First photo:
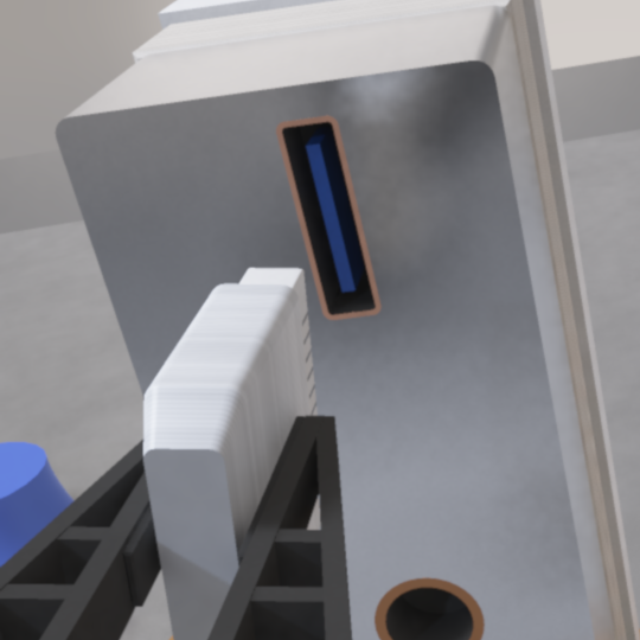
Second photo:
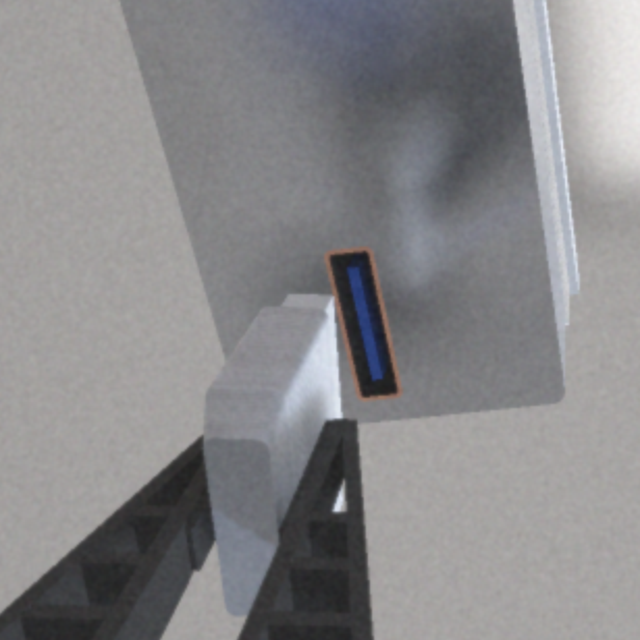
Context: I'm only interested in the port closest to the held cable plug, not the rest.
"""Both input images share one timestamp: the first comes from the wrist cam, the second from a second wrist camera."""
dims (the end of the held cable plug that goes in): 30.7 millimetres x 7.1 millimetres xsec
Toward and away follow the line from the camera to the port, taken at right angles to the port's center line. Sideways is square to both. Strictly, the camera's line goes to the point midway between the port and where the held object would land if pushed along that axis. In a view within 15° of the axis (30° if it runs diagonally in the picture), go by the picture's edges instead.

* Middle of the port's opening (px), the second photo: (364,326)
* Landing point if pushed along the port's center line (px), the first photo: (338,265)
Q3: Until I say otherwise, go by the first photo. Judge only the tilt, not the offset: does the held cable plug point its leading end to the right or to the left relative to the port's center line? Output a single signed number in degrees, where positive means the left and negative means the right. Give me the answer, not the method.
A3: 0
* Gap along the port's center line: 40 mm
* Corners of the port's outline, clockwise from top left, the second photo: (328,254), (368,250), (399,393), (361,397)
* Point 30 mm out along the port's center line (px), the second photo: (336,393)
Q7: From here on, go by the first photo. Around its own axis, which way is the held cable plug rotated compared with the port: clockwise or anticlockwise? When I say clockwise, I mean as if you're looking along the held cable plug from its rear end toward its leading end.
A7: Clockwise
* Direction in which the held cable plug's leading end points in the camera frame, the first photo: [-0.01, -0.47, 0.88]
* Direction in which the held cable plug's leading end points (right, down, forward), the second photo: [-0.01, -0.47, 0.88]
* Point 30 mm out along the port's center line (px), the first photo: (291,295)
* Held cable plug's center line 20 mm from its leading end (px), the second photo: (290,439)
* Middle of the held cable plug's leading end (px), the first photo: (287,374)
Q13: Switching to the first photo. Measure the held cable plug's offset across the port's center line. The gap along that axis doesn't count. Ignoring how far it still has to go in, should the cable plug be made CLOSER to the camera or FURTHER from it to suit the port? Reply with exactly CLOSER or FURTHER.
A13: CLOSER
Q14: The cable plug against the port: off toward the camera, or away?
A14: away
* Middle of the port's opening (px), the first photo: (330,221)
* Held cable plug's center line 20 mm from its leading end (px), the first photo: (253,447)
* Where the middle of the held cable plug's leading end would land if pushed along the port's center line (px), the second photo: (359,292)
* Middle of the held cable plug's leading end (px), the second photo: (317,380)
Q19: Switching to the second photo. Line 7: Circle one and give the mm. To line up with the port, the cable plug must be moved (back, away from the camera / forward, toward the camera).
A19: Back, away from the camera, 6 mm
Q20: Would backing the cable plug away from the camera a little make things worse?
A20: No
